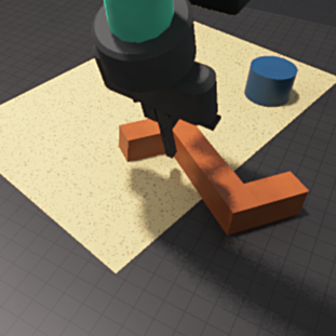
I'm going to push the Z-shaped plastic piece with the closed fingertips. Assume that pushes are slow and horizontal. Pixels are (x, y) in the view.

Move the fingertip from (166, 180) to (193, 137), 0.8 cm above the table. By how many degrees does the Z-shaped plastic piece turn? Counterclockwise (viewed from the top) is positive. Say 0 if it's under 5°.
-18
